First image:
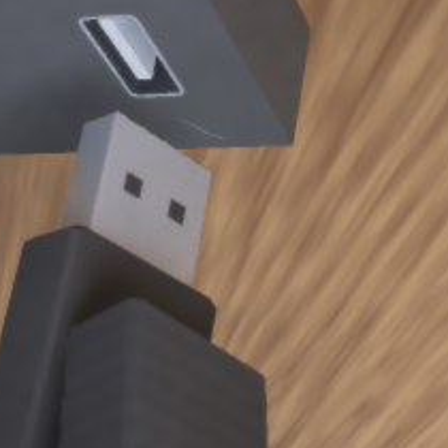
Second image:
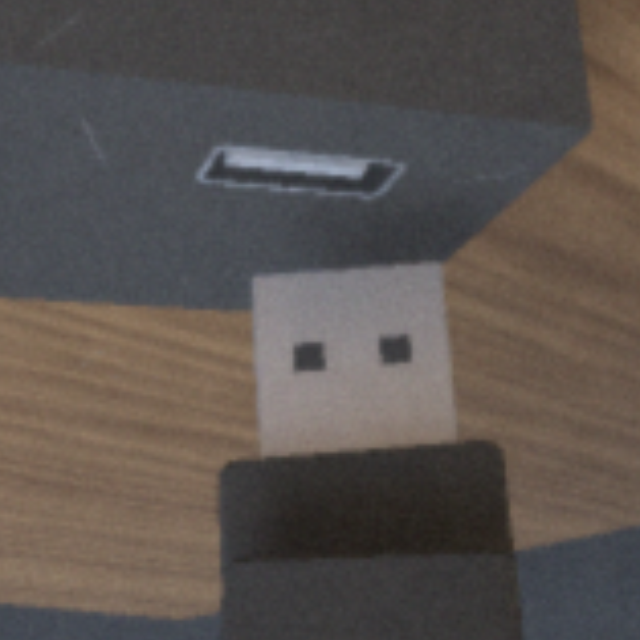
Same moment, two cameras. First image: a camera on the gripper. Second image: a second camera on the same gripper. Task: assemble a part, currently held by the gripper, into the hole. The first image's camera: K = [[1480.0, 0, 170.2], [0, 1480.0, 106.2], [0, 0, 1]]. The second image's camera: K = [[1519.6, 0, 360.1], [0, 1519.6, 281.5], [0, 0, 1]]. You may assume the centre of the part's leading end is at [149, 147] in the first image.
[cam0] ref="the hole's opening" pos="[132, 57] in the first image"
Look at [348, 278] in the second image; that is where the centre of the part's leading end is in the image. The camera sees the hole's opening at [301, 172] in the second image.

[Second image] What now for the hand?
Roll the part 24 degrees clockwise, as seen from its tail end. Move the part 2.6 mm left and 1.8 mm to the far side. Then slide it straight in.
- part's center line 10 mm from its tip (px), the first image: [127, 249]
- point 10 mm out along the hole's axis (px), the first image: [111, 152]
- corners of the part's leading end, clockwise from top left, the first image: [82, 122], [117, 109], [213, 171], [178, 182]
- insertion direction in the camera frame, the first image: [0.17, -0.85, 0.50]
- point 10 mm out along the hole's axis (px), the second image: [310, 313]
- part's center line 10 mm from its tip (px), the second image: [359, 431]
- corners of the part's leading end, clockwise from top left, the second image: [250, 274], [442, 258], [442, 283], [258, 298]
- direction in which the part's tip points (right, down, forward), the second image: [-0.07, -0.93, 0.35]
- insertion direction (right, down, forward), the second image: [-0.07, -0.93, 0.35]
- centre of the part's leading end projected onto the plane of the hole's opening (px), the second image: [339, 158]
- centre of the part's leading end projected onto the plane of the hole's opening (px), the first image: [166, 66]

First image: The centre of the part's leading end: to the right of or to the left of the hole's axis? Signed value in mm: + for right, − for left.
3.1

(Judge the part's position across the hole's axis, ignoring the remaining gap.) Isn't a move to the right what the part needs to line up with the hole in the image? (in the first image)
No
